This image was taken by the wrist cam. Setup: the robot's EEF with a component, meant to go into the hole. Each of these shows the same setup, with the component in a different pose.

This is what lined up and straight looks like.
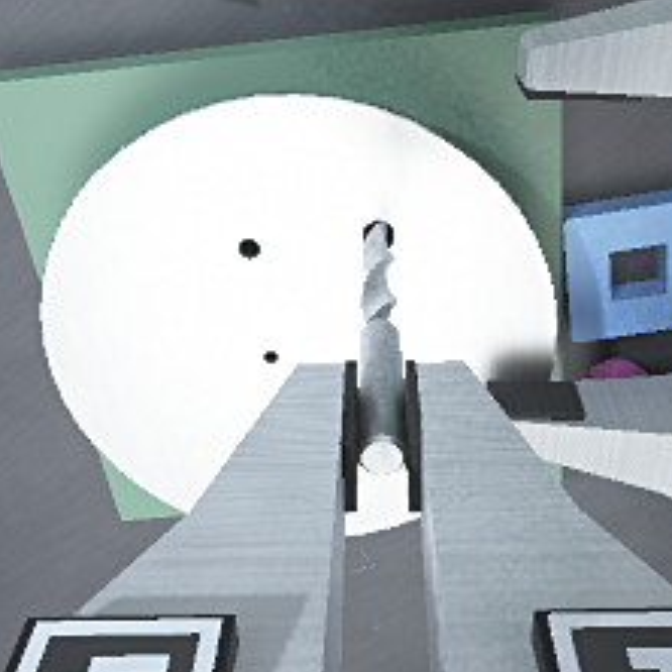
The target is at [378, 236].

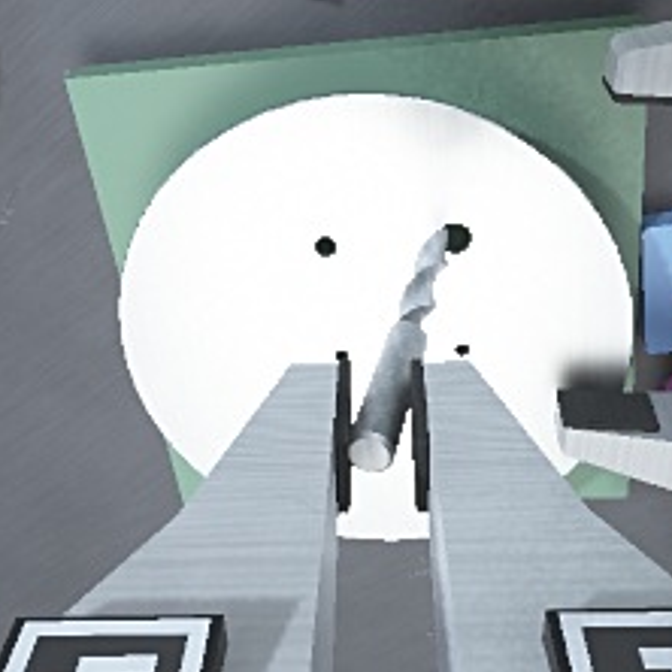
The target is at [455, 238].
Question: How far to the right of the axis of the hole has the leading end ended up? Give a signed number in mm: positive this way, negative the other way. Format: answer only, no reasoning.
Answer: -3.2
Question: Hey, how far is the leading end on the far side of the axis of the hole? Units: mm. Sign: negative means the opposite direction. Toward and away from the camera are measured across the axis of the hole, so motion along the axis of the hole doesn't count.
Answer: 0.8
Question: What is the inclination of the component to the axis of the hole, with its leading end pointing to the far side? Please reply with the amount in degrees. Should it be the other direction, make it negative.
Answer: 1
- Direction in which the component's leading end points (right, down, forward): [0.19, -0.48, 0.86]

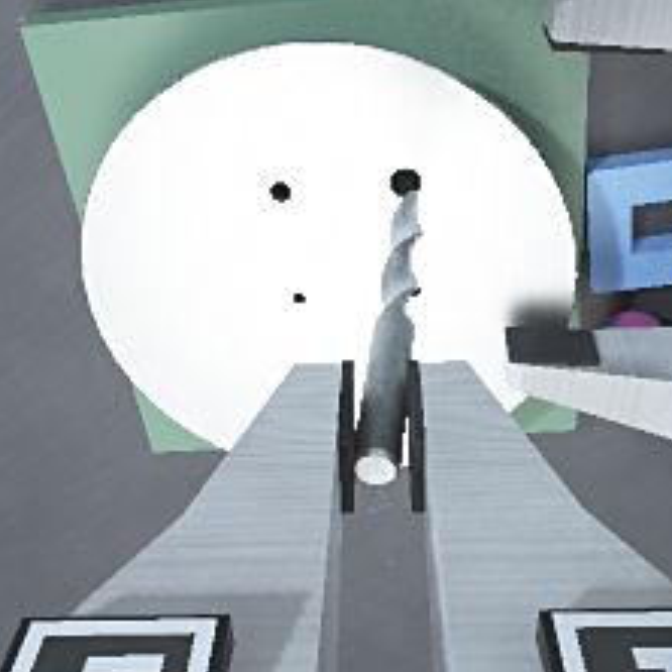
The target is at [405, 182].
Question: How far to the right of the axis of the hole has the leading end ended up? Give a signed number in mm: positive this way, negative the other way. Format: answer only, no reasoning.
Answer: 1.0
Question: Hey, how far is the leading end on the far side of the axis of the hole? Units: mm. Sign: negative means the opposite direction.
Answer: -0.7
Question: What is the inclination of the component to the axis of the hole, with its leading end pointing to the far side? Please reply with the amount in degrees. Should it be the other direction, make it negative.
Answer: -5
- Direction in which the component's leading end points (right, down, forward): [0.09, -0.61, 0.79]

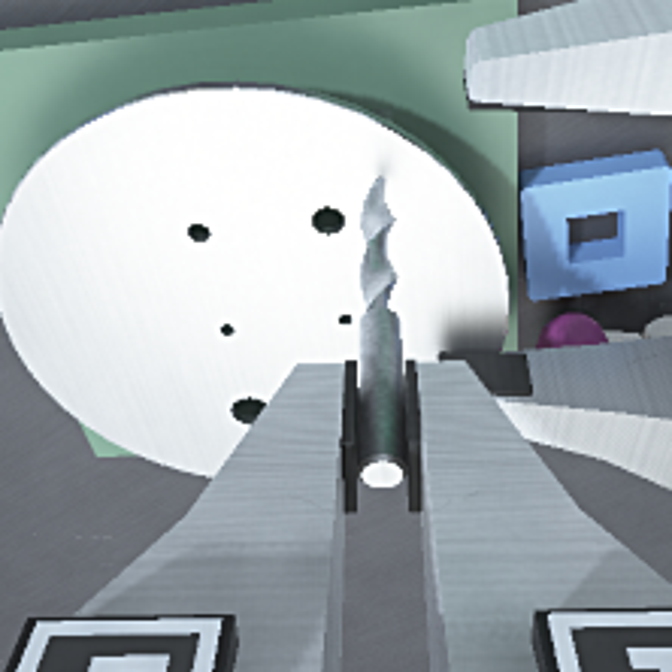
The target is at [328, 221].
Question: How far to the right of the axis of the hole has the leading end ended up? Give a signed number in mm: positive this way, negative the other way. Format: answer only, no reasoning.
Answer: 9.6
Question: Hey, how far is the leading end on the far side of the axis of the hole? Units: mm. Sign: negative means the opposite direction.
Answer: -7.5
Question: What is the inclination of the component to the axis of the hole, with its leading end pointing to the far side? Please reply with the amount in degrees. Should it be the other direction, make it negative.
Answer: 0
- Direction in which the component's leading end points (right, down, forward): [-0.01, -0.66, 0.75]

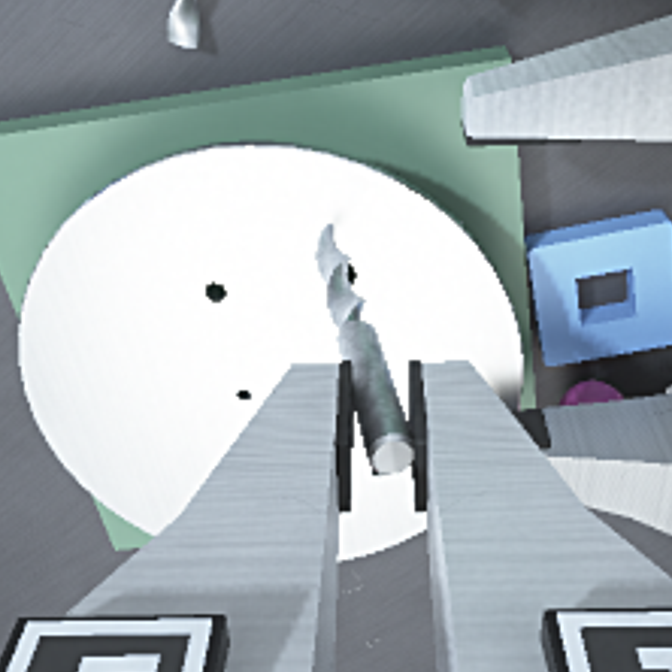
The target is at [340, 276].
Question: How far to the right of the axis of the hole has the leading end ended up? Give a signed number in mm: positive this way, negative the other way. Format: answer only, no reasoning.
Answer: -3.5
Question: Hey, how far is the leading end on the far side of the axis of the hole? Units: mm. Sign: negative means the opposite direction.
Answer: -8.5
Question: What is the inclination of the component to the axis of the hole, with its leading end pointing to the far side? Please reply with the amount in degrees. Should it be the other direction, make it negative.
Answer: 2
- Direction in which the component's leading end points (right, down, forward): [-0.18, -0.50, 0.85]

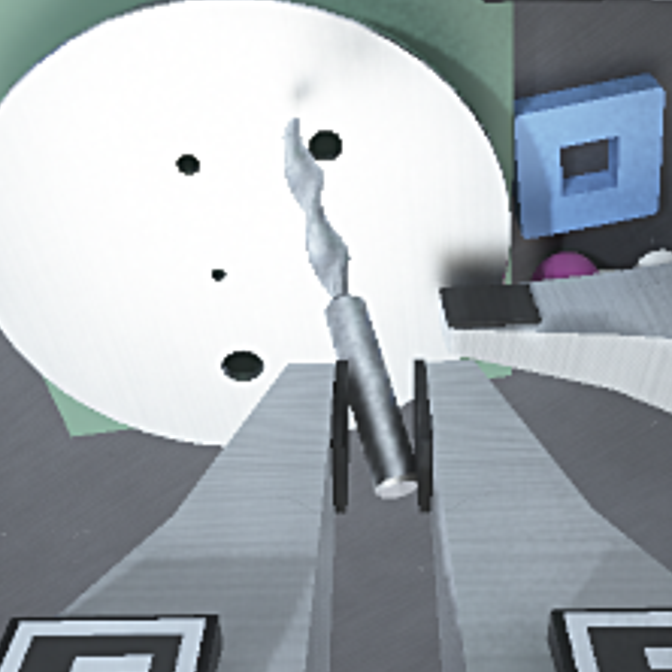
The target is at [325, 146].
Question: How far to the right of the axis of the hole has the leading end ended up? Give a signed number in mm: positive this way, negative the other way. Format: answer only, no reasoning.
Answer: -6.1
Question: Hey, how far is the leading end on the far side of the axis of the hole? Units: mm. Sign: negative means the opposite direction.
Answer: -7.1
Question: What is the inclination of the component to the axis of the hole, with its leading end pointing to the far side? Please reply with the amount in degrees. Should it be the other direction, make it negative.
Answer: -18
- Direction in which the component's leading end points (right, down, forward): [-0.26, -0.82, 0.51]

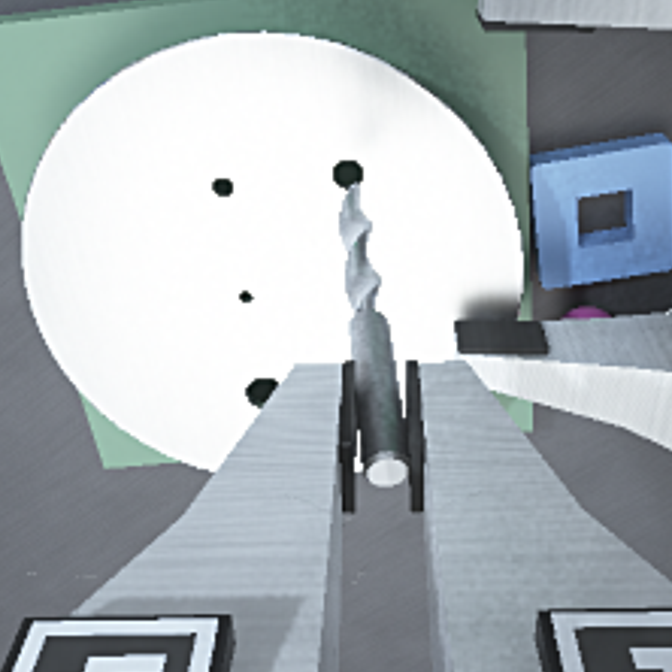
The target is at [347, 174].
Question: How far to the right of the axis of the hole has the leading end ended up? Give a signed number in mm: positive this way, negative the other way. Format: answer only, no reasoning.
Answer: 1.2
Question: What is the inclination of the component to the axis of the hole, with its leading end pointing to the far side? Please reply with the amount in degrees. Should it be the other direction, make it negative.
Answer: -9
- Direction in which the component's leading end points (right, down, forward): [-0.09, -0.63, 0.77]

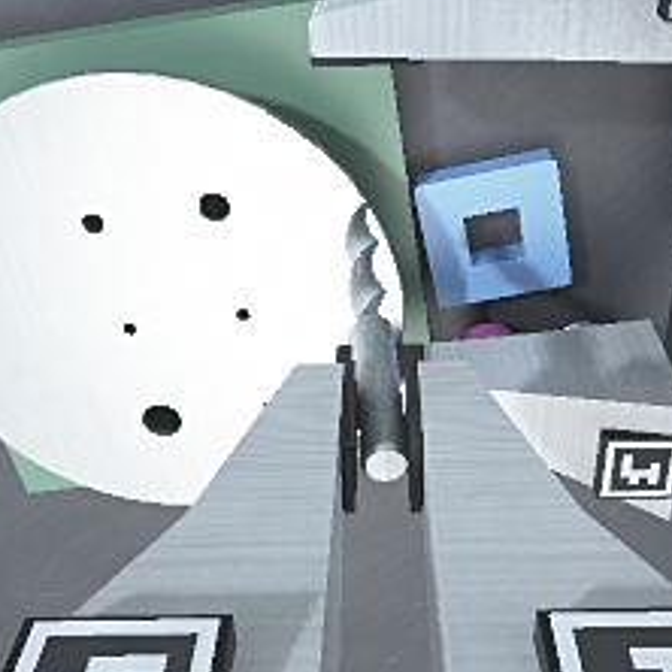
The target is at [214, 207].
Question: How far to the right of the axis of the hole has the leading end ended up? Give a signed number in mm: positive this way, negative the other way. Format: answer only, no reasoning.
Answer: 29.1
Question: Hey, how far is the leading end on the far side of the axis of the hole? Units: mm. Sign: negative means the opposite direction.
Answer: -10.6
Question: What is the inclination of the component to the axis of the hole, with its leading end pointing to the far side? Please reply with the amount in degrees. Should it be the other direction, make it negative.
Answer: -2
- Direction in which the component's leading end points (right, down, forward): [-0.07, -0.57, 0.82]
